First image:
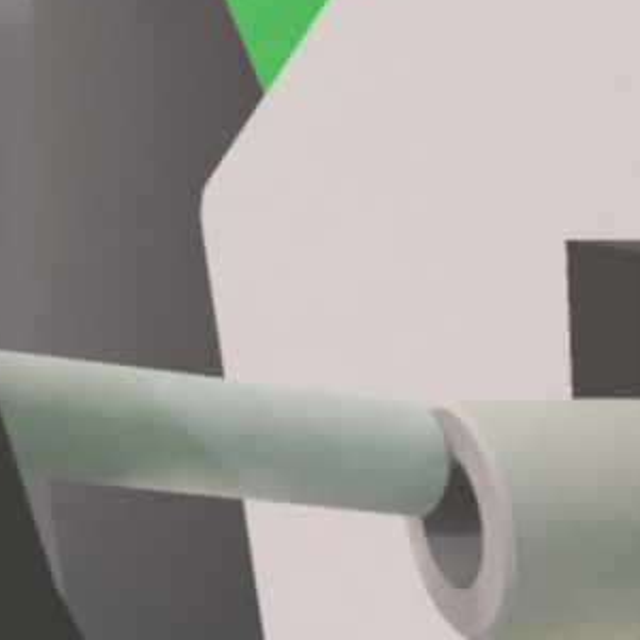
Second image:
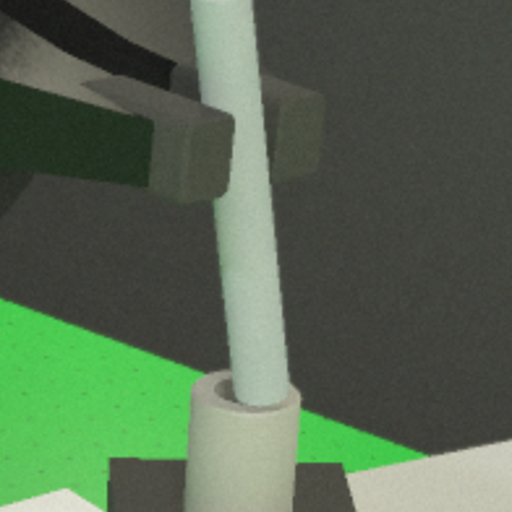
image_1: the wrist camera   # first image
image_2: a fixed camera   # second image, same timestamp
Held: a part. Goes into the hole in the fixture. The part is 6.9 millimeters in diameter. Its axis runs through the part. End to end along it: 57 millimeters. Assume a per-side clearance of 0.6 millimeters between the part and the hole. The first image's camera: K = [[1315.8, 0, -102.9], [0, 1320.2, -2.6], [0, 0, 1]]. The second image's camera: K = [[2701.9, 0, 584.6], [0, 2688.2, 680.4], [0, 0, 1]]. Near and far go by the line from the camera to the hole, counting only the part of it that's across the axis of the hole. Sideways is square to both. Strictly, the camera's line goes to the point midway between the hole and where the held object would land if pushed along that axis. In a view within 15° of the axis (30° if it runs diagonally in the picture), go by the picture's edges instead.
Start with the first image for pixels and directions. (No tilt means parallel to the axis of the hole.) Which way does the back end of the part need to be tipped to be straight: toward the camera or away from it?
The back end needs to be tipped away from the camera.
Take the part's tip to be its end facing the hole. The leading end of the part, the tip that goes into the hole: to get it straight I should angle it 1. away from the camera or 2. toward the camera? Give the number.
2
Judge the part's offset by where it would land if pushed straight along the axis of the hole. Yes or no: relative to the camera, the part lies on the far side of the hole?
Yes
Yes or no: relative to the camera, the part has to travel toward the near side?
Yes
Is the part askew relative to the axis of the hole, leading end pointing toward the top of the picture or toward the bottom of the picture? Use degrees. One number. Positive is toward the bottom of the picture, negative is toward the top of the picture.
6
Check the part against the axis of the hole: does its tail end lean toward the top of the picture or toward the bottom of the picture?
Up
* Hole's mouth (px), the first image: x=450, y=517
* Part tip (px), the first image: x=424, y=460
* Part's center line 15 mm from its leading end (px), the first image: x=211, y=435
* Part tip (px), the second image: x=262, y=396
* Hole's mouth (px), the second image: x=246, y=390
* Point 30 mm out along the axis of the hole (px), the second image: x=261, y=166
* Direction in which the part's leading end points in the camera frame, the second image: [0.01, 0.76, 0.64]
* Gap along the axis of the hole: 0.001 m
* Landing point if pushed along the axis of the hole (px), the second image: x=262, y=401
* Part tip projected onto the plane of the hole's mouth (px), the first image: x=435, y=460
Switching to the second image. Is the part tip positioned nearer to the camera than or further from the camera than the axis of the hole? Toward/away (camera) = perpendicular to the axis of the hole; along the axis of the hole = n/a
Nearer
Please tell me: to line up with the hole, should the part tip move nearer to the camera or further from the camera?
Further
